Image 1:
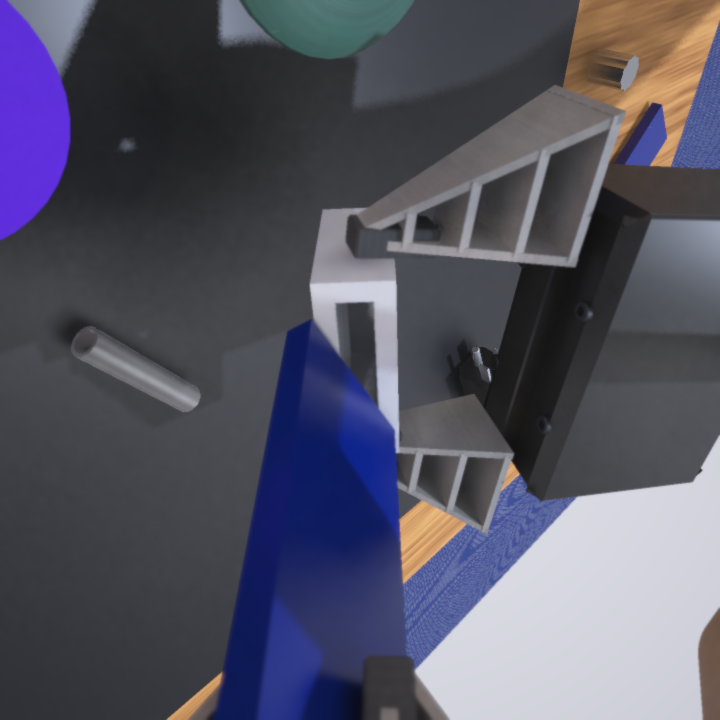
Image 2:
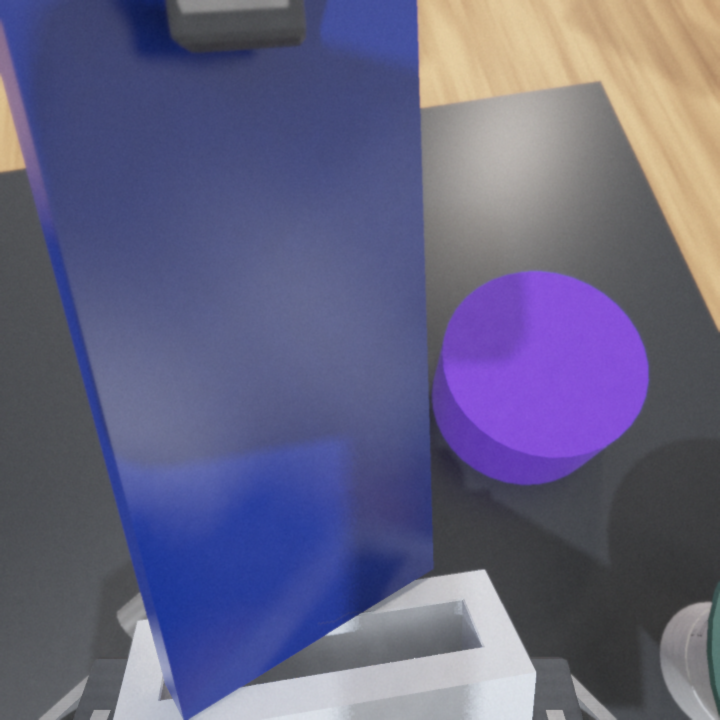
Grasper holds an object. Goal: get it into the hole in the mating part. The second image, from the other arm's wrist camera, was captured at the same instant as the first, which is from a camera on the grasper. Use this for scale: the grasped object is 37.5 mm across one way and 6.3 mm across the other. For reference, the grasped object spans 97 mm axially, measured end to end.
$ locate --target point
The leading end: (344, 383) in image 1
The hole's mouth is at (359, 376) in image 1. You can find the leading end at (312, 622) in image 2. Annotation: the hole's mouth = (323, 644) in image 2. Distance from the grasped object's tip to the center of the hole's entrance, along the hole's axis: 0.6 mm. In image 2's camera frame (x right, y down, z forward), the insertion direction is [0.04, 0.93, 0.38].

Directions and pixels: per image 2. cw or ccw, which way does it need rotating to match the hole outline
cw

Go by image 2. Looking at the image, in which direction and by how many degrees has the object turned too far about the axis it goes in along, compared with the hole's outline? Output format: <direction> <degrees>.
counterclockwise 27

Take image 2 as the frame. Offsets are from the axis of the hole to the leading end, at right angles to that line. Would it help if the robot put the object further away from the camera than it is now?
No

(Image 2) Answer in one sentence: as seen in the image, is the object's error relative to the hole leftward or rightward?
Its error is leftward.

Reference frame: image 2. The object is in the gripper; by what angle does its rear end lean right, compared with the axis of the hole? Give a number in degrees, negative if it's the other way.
-1

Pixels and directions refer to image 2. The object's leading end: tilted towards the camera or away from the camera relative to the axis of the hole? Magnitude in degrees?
0 degrees

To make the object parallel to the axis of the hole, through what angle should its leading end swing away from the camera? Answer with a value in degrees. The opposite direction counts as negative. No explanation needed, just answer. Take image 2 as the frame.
0
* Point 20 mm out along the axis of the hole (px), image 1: (357, 435)
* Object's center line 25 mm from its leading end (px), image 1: (340, 461)
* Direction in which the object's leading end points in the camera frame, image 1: [0.00, -0.60, 0.80]
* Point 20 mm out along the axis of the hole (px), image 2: (312, 514)
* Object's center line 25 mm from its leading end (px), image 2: (290, 459)
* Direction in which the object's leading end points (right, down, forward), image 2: [0.07, 0.92, 0.38]
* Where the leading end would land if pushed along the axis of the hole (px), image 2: (312, 625)
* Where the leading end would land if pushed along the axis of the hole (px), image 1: (344, 381)
